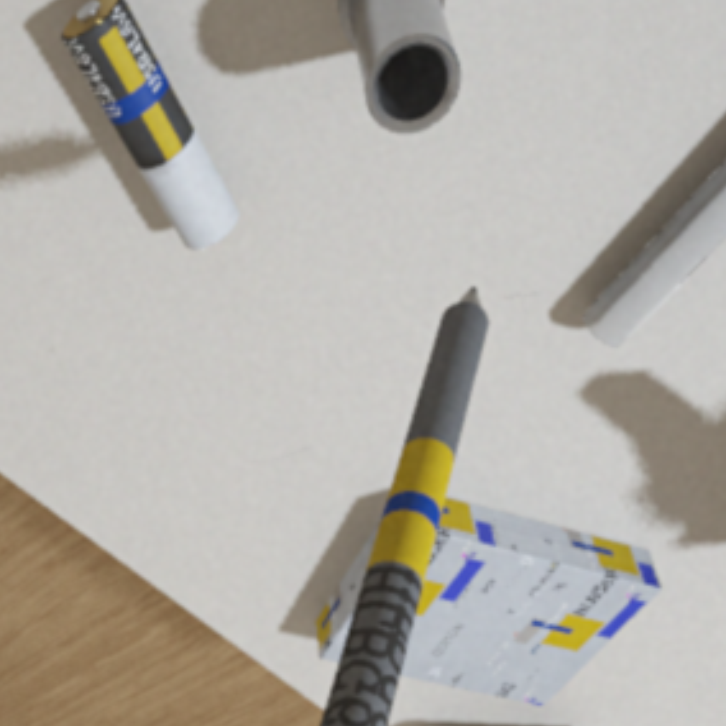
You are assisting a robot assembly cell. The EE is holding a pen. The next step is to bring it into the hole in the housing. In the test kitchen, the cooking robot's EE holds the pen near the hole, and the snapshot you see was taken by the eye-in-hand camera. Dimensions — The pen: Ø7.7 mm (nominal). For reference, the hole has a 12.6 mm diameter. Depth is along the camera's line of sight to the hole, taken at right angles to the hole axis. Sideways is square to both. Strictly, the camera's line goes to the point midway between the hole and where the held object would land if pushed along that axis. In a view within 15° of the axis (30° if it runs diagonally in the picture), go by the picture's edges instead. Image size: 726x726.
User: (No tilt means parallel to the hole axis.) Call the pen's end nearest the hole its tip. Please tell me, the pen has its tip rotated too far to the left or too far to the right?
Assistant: Too far to the right.

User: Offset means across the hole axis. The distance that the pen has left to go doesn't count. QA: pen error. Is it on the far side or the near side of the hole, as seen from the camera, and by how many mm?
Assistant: Far side, 16.5 mm

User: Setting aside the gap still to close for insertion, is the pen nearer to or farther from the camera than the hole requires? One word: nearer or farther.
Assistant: farther

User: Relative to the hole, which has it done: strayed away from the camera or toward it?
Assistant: away

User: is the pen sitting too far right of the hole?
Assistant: yes
